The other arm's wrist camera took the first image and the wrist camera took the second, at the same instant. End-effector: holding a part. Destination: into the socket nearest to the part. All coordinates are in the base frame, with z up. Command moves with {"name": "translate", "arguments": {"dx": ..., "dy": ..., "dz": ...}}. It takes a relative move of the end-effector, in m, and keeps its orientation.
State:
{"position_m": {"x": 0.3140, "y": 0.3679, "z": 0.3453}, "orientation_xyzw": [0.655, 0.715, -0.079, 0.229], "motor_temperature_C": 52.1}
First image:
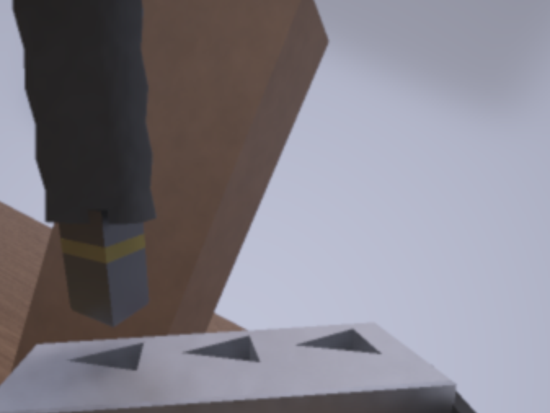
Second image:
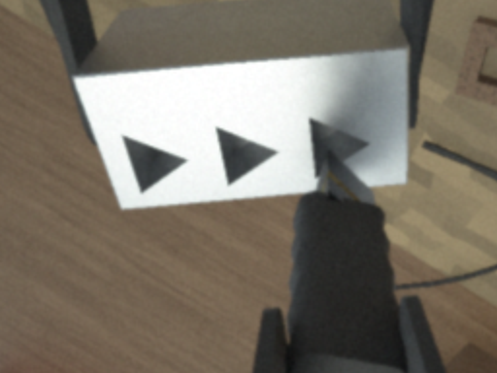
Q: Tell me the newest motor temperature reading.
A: 52.1 C
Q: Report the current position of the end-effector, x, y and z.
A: {"x": 0.3140, "y": 0.3679, "z": 0.3453}
